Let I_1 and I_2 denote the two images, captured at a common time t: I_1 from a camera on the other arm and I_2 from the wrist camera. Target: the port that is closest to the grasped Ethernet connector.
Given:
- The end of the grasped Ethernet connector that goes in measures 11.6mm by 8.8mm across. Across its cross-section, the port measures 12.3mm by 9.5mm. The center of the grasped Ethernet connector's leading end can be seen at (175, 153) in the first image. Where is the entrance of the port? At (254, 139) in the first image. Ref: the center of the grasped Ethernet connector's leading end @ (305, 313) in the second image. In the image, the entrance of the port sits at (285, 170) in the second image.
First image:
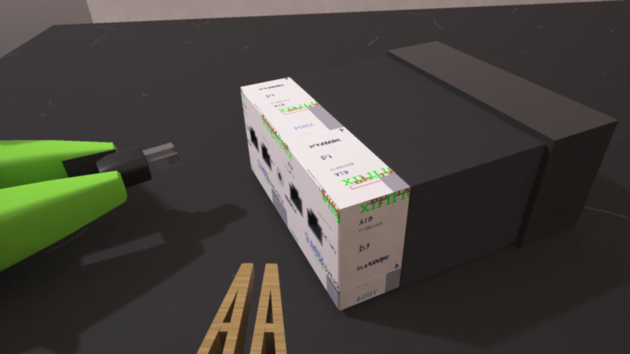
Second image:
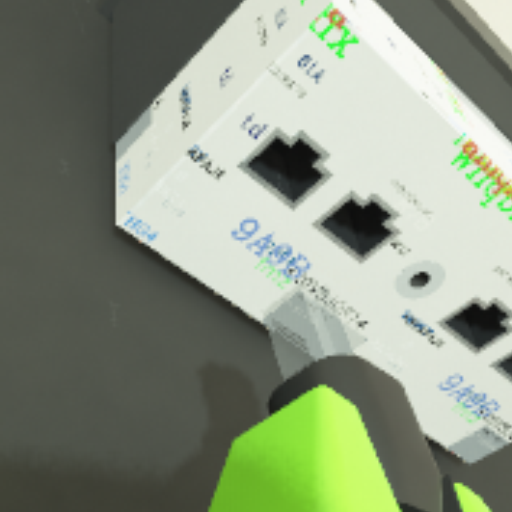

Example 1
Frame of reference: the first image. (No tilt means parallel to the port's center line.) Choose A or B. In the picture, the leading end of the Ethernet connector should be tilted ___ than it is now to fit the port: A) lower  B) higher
A

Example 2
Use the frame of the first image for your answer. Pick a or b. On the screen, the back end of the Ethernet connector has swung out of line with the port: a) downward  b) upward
a

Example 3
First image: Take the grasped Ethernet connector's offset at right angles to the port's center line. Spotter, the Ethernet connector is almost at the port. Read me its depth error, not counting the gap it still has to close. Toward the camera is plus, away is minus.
-3 mm

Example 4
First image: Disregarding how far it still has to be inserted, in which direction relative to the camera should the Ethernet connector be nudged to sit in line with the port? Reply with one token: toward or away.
toward

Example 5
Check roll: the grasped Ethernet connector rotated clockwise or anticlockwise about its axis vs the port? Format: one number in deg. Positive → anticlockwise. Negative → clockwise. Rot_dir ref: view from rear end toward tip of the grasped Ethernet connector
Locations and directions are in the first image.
-2

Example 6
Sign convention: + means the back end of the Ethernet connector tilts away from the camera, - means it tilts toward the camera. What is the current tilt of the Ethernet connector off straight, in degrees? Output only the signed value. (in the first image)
-8

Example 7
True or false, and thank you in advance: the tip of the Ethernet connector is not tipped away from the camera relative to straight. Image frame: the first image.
False
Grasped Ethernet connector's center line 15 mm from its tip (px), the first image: (145, 162)
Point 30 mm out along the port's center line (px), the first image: (197, 153)
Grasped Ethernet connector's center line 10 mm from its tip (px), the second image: (324, 366)
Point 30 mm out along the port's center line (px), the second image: (311, 281)
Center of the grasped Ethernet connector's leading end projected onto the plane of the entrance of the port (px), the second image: (271, 155)
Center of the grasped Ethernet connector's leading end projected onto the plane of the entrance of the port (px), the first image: (251, 135)
